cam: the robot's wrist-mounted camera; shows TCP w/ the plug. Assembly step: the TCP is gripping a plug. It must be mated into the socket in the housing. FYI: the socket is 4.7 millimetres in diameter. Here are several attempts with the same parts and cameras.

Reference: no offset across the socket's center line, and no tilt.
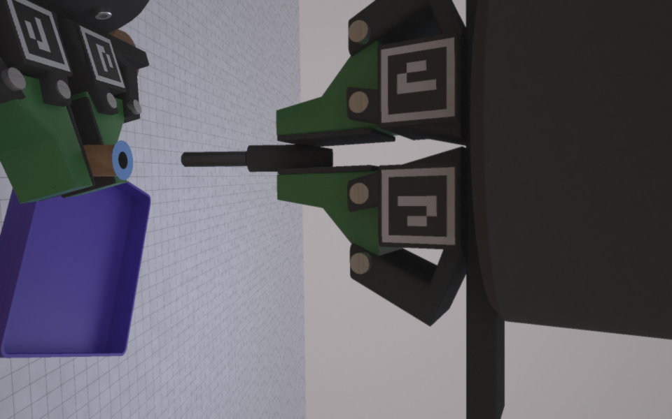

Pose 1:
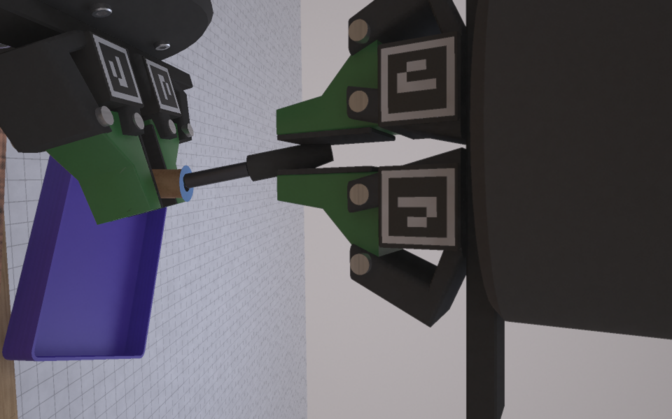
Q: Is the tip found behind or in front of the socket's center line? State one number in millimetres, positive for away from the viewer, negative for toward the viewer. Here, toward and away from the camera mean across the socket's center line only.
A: -10.7

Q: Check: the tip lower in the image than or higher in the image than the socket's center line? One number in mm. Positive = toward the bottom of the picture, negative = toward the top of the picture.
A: -0.6

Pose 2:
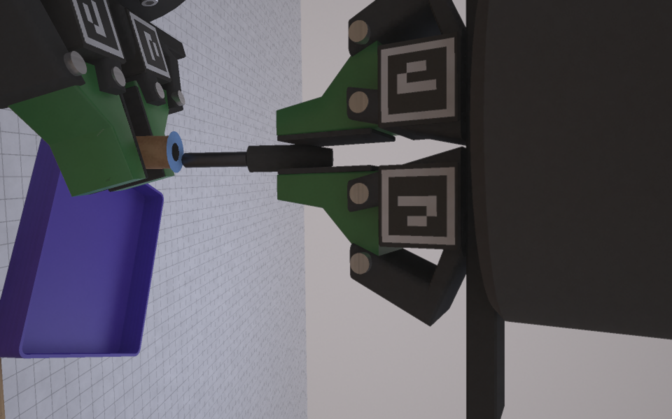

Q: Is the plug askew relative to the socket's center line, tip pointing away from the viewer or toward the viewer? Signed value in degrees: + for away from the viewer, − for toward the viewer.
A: +1

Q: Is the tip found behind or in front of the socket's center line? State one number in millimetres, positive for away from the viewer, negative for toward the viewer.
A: +4.6

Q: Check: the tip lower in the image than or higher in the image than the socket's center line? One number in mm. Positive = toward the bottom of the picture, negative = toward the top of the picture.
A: +2.2

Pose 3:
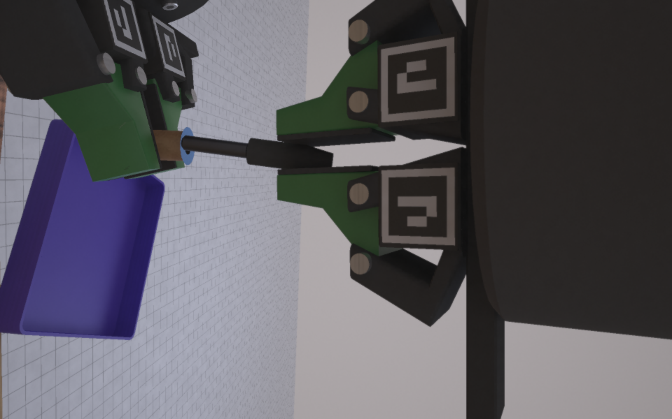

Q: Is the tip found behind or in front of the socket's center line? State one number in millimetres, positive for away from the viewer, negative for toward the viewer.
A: -7.1

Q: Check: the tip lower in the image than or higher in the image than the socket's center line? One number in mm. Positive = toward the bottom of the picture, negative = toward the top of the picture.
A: -1.0

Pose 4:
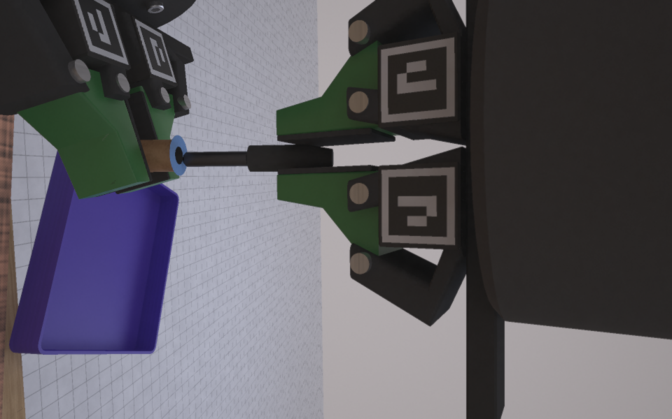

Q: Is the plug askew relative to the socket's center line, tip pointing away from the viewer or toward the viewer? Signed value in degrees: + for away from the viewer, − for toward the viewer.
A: 0

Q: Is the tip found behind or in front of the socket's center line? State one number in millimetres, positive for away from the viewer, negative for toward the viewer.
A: +2.7

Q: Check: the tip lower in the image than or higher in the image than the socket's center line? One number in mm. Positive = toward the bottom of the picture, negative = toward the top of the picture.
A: +1.1

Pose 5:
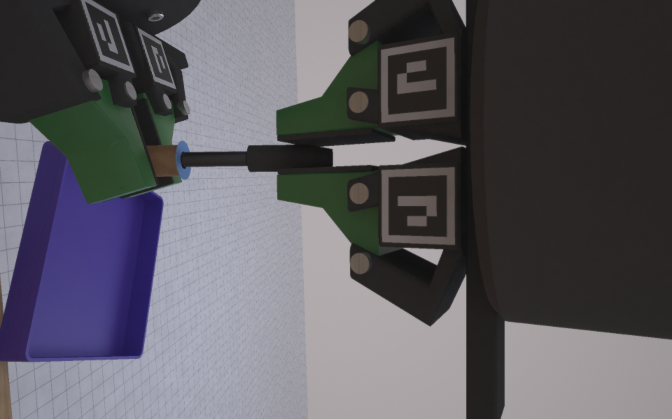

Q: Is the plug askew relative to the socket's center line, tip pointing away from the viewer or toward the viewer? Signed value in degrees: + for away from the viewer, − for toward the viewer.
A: 0

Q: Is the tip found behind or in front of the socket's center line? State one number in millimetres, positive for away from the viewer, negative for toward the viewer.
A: -2.1

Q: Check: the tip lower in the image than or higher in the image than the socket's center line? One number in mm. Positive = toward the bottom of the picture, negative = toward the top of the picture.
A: -0.2

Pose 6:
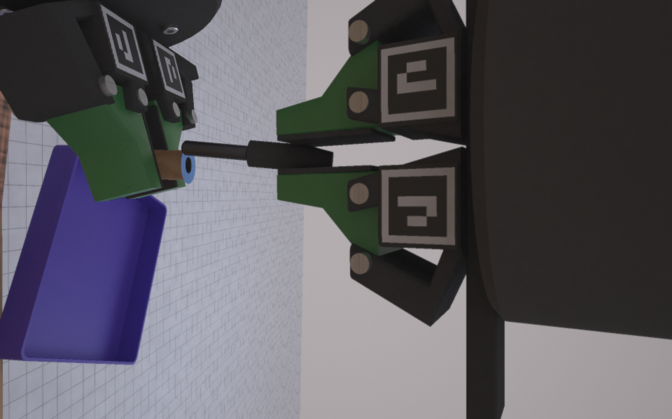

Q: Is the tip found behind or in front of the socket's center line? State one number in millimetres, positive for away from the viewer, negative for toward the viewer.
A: -7.9

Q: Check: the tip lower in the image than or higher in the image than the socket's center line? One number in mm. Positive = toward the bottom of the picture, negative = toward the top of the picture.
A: -4.8

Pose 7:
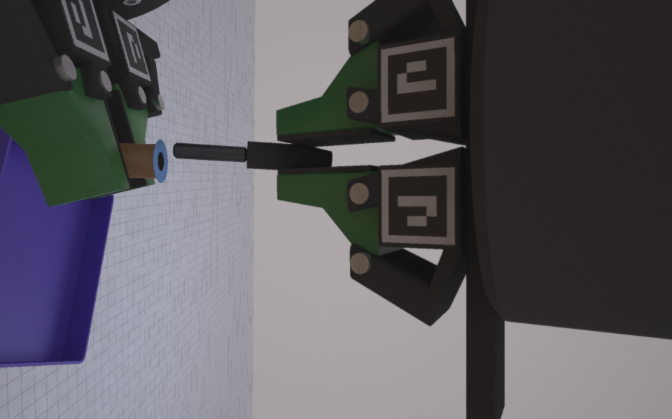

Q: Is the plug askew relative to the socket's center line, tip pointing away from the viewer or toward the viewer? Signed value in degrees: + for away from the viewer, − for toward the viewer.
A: -7

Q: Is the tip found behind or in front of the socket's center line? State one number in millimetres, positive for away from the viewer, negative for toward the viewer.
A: +2.5

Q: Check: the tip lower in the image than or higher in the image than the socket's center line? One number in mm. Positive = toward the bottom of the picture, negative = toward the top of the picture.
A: -2.8
